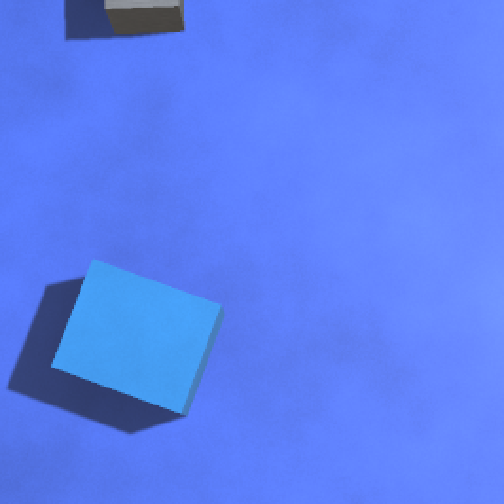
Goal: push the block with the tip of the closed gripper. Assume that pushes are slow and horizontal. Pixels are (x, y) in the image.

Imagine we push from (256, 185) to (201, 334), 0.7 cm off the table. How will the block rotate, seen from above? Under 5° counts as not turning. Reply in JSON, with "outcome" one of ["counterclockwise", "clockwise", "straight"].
{"outcome": "clockwise"}
